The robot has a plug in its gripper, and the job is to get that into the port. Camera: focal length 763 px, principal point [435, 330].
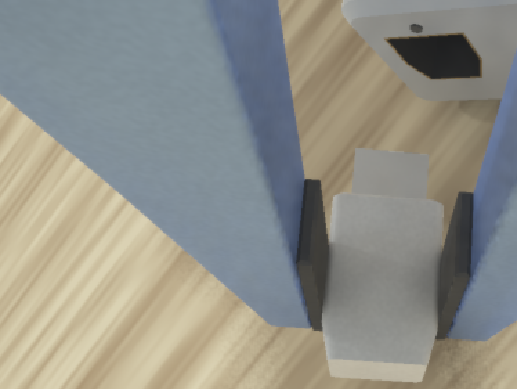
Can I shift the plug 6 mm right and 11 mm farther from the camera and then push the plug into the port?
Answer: No. That move goes the wrong way. Tilt the plug's rear end 4° left and 10° farther from the camera, pivoting on its leading end. Twist it 27° counterclockwise, as seen from its rear end. Shift the plug 6 mm right and 11 mm closer to the camera. Then guide it straight in.
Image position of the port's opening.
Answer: [440, 58]
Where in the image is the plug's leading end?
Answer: [391, 168]
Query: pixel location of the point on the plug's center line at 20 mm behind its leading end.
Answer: [383, 275]
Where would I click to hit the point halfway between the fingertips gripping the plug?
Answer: [381, 302]
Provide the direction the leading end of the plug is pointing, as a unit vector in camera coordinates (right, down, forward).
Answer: [0.05, -0.96, 0.27]
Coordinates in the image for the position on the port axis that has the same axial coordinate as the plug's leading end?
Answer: [426, 152]
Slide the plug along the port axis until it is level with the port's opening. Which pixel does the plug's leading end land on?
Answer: [404, 81]
